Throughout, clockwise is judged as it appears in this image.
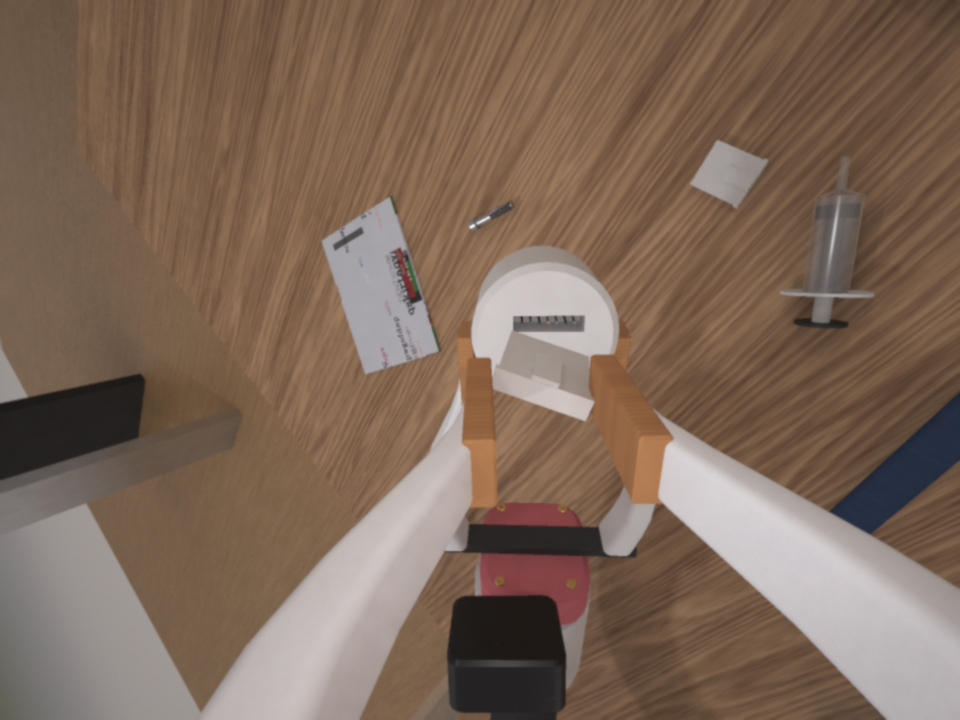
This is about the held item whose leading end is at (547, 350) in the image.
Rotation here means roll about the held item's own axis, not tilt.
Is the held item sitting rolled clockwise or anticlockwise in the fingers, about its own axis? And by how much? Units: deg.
17° clockwise

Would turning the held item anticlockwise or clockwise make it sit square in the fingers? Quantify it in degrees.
17° anticlockwise
